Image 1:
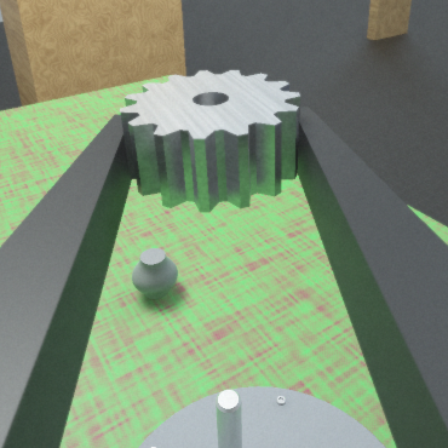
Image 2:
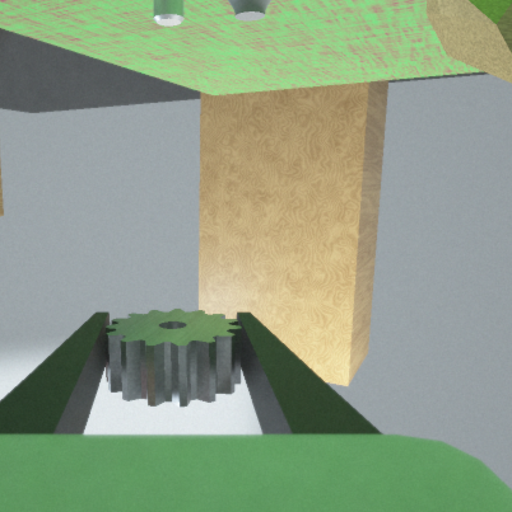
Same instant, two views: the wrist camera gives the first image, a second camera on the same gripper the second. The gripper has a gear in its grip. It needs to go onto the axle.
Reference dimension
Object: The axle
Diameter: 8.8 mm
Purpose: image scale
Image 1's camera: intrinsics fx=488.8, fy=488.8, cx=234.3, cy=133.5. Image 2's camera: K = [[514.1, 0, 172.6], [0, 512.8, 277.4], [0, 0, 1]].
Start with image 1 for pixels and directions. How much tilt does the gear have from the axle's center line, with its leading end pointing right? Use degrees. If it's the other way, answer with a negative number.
1
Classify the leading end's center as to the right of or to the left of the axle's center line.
Left
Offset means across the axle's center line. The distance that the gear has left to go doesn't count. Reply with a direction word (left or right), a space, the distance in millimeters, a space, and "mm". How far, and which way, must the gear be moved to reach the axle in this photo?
right 1 mm
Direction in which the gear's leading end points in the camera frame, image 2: [-0.02, -0.98, -0.18]
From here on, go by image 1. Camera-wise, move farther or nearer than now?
Nearer
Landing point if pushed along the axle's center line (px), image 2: (172, 23)
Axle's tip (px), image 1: (228, 399)
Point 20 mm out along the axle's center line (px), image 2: (168, 95)
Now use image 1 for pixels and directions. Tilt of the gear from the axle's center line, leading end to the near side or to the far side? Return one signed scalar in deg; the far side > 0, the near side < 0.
1
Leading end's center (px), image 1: (214, 163)
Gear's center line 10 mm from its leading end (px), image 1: (212, 129)
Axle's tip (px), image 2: (168, 22)
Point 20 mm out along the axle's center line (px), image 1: (226, 357)
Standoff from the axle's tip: 0.090 m
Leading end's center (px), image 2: (172, 325)
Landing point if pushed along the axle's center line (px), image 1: (225, 396)
